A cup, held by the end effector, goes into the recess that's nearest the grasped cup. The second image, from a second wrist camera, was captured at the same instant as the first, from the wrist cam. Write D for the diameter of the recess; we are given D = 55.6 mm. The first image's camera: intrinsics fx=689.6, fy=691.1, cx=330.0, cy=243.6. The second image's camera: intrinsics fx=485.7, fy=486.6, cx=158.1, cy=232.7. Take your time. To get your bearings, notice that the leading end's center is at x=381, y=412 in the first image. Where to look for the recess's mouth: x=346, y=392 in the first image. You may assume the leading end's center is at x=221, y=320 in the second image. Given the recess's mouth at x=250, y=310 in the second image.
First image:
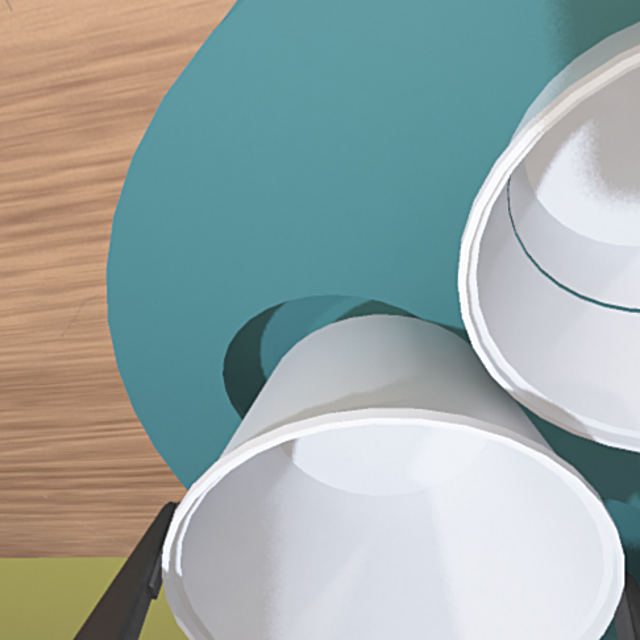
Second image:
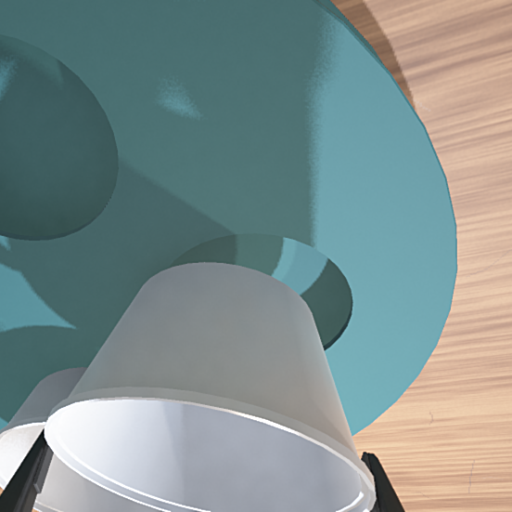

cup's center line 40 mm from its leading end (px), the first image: x=388, y=580
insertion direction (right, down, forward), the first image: [0.13, -0.58, 0.80]
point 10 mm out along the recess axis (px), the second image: x=251, y=336
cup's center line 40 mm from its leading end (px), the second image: x=200, y=466
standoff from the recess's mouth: 4.4 mm
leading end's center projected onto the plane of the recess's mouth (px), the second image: x=222, y=309
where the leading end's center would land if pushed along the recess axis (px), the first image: x=382, y=396
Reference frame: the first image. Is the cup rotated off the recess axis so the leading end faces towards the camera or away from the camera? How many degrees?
away, 8.3°
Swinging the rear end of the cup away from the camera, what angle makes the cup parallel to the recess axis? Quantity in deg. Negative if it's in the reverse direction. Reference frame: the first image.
8.3
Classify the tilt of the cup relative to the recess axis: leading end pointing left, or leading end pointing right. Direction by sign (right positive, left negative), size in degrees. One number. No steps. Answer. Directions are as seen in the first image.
-5.1
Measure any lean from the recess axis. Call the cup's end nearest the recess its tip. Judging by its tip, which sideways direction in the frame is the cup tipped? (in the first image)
Left
